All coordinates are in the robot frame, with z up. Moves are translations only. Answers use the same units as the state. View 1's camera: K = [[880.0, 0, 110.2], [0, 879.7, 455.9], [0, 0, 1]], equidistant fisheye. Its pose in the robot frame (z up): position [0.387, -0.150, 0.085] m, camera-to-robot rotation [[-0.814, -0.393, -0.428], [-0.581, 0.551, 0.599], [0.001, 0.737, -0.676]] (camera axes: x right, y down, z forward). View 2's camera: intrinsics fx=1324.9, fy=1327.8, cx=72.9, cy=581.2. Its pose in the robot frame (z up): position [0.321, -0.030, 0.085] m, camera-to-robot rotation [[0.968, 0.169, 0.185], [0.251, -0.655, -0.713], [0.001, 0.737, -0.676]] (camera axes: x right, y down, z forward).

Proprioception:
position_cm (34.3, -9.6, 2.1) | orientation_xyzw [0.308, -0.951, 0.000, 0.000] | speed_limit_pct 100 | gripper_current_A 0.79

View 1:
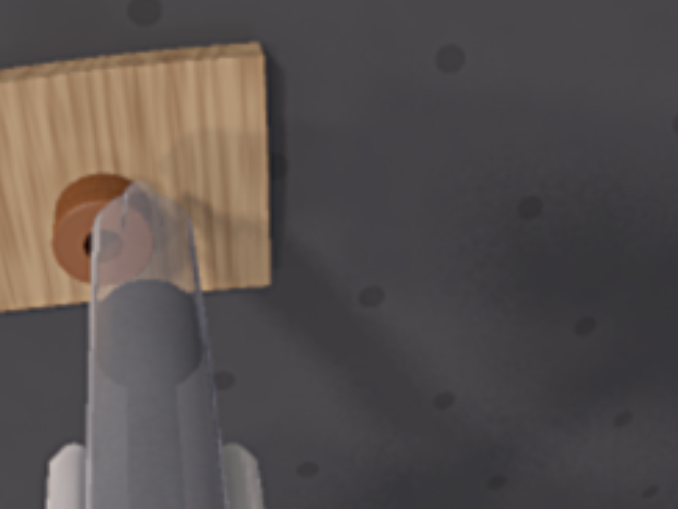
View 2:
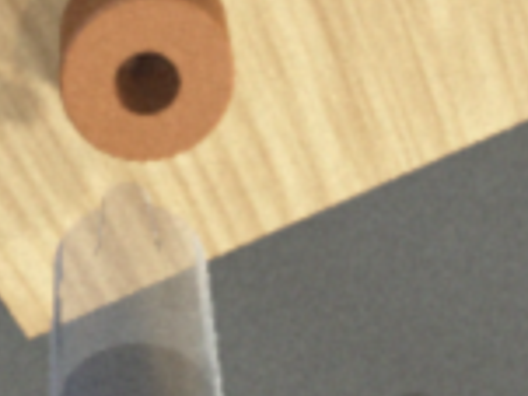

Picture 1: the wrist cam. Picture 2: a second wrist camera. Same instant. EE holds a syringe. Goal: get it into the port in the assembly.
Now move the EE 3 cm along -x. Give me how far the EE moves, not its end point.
(-3.0, 0.0, 0.0)
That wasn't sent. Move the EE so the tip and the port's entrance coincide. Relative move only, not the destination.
(-0.1, 1.2, -0.1)
